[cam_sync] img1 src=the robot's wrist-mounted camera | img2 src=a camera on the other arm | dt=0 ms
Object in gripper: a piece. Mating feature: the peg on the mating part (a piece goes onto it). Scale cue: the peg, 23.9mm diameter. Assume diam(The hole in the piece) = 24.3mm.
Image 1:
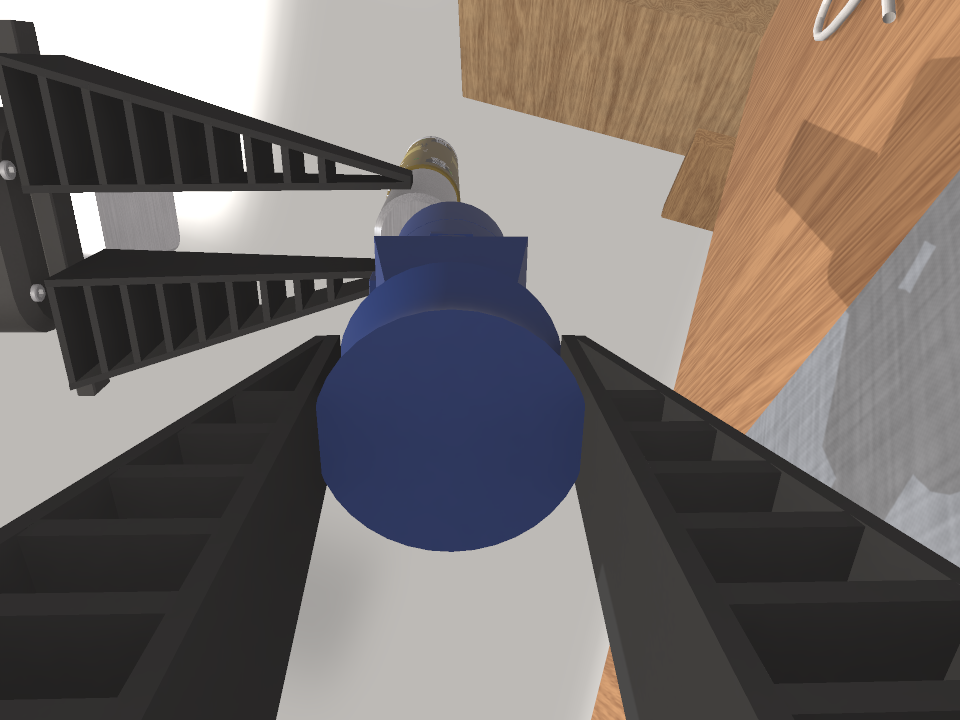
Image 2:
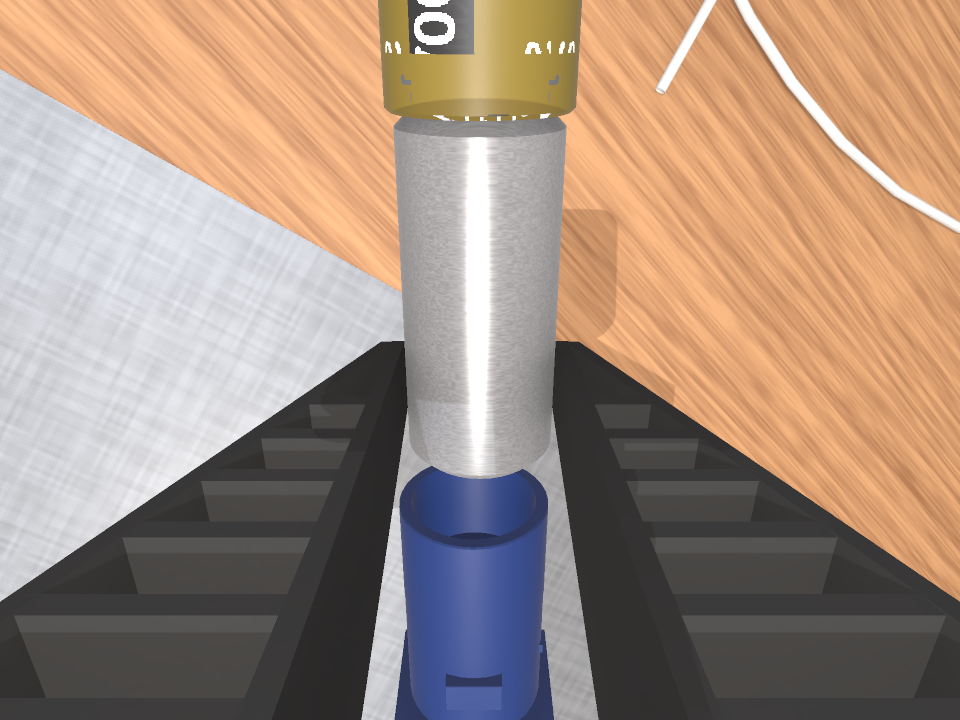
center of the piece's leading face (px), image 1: [451, 258]
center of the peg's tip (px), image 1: [416, 237]
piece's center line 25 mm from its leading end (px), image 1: [451, 286]
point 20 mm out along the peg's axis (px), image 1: [412, 254]
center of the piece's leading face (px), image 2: [473, 498]
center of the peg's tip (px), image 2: [480, 444]
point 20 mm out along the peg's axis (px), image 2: [480, 537]
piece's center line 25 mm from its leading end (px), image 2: [474, 594]
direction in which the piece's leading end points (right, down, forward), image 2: [0.00, -0.90, -0.43]
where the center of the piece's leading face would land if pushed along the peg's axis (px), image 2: [473, 415]
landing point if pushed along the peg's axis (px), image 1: [451, 241]

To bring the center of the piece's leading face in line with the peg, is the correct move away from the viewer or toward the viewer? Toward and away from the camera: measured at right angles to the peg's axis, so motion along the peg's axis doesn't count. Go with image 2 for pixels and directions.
toward

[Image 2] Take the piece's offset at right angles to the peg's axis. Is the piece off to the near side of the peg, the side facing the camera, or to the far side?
far
